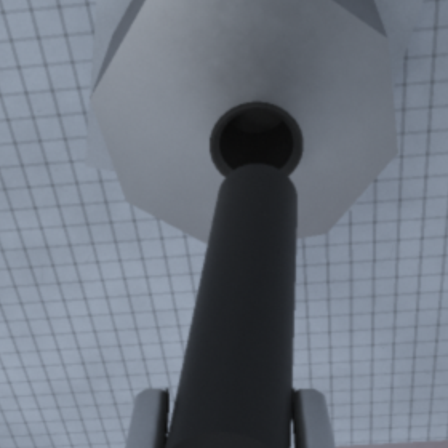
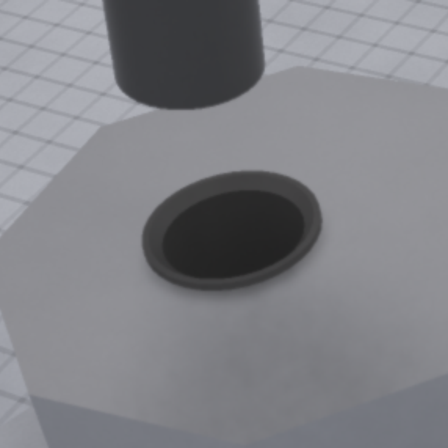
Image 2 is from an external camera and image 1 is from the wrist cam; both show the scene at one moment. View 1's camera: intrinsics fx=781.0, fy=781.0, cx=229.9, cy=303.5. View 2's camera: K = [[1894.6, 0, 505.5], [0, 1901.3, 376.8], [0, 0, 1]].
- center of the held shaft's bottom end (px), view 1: (257, 200)
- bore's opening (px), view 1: (256, 147)
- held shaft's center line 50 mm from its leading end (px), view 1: (246, 295)
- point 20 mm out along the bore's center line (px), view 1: (256, 178)
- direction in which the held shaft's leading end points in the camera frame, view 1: [0.08, -0.58, 0.81]
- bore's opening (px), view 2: (231, 225)
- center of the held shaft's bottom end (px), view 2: (190, 67)
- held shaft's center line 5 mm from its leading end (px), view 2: (186, 41)
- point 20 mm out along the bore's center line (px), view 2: (207, 129)
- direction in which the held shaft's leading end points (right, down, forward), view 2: [0.00, 0.74, 0.67]
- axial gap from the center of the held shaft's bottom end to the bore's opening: 32.0 mm
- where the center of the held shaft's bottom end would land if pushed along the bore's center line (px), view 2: (229, 225)
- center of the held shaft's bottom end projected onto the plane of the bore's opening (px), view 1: (256, 148)
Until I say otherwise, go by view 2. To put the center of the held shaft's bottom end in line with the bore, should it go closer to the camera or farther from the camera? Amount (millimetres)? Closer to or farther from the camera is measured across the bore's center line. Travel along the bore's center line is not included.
closer, 0.2 mm
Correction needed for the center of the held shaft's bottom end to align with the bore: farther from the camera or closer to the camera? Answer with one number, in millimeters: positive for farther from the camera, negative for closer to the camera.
-0.2
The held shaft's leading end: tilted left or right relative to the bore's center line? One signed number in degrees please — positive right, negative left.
-6
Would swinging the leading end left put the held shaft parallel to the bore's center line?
no
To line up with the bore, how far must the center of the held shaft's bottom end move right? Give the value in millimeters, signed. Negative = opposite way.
0.3
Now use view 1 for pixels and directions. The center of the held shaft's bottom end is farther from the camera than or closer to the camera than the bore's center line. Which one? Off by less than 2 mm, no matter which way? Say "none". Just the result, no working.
none
